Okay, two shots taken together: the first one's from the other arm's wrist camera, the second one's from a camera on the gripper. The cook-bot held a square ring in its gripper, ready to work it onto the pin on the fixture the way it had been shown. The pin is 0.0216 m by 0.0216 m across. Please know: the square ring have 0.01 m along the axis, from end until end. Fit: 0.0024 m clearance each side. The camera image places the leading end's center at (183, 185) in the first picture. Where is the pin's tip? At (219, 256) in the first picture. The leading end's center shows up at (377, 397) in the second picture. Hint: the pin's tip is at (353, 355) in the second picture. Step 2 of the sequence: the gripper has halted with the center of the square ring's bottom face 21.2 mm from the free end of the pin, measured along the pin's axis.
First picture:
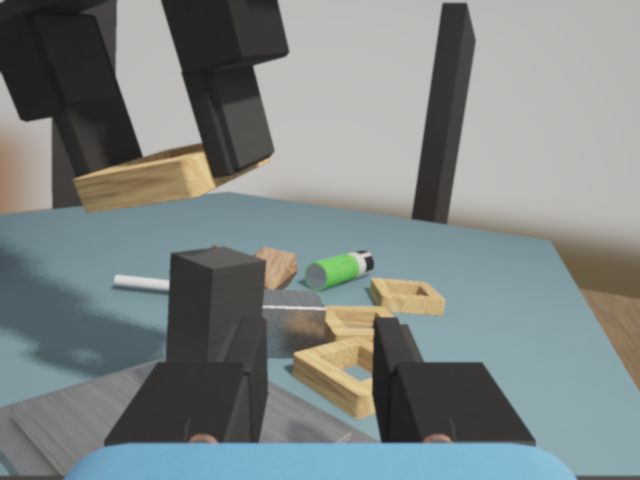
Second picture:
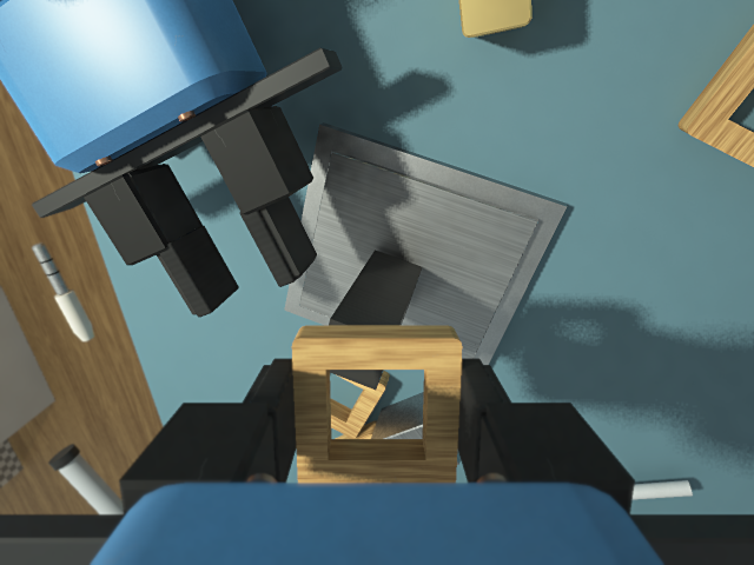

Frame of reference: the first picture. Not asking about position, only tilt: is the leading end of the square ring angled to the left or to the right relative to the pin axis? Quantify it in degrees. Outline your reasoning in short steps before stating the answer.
Leading end at (183, 185)
10 mm back along its center line: (173, 154)
If it were straight, that would be at (184, 154)
The difference has a component of 11.3 px to the left
At about 3.33 px/mm, that's 11.3 / 3.33 = 3.4 mm
Its back end leans asin(3.4 / 10) = 20° that way, so its leading end points to the right
=> 20° right
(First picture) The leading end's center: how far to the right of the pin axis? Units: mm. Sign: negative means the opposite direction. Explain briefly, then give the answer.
Leading end at (183, 185), pin at (219, 256)
Gap along the axis ≈ 21.2 mm
Pushed straight on, it lands at (180, 250)
Its miss has a component of 39.1 px to the left
Scale that way ≈ 3.18 px/mm
Offset = 39.1 / 3.18 = 12.3 mm
=> -12.3
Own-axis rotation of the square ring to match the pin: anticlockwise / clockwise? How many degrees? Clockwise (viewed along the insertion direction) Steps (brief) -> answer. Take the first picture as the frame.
Across its leading end, its midline runs from (133, 193) to (239, 176)
Matched to the pin, that would run from (148, 188) to (225, 182)
So it's rolled about 17° anticlockwise
=> 17° clockwise
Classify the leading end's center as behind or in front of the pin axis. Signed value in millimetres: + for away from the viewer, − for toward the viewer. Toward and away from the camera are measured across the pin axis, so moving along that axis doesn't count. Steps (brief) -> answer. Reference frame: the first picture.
The first picture: leading end at (183, 185), pin at (219, 256)
The second picture: leading end at (377, 397), pin at (353, 355)
Let g be the gap along the axis, d the offset away from the first picture's camera, and s the offset to the right in the first picture
s ≈ -12.3 mm
In the first picture it looks 21.9 mm out along the axis: 0.97 g + 0.24 d + 0.01 s = 21.9
In the second picture it looks 11.3 mm across the axis (right is positive): 0.87 d - 0.49 s = 11.3
Solving: g = 21.2 mm, d = 6.1 mm
=> 6.1
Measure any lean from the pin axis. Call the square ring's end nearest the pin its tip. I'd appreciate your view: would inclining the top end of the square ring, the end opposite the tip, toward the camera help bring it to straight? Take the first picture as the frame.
No
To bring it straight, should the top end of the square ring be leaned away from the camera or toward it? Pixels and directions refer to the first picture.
Lean it 3 degrees away from the camera.
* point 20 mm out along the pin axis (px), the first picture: (223, 194)
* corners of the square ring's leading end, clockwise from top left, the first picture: (82, 214), (174, 177), (272, 160), (196, 198)
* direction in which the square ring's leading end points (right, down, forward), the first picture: [0.22, 0.93, 0.30]
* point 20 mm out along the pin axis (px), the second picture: (334, 394)
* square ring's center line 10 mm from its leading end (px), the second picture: (377, 415)
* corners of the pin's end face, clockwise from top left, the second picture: (330, 318), (392, 342), (375, 390), (317, 367)
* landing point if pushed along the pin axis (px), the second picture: (393, 354)
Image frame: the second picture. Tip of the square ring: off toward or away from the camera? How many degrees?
Away, 18°
